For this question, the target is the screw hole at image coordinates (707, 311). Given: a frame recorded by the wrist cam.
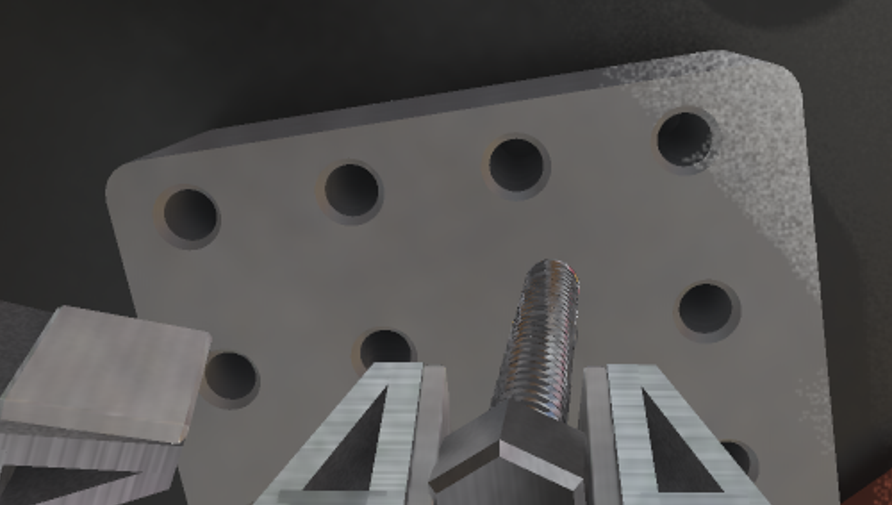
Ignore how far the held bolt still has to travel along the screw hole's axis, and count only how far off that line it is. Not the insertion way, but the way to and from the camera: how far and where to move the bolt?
23 mm farther from the camera
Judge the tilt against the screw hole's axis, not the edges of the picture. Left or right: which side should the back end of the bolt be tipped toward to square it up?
Right
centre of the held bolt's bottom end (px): [552, 283]
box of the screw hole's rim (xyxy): [680, 286, 733, 336]
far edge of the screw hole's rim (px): [714, 335]
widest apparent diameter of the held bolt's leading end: 53 px
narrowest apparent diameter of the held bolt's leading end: 49 px
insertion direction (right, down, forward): [0.02, -0.18, 0.98]
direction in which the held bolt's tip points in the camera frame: [0.11, -0.19, 0.97]
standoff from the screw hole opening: 24 mm
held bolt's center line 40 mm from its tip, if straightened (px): [560, 448]
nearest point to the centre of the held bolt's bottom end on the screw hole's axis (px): [743, 377]
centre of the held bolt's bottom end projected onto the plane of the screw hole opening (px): [549, 233]
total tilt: 5 degrees
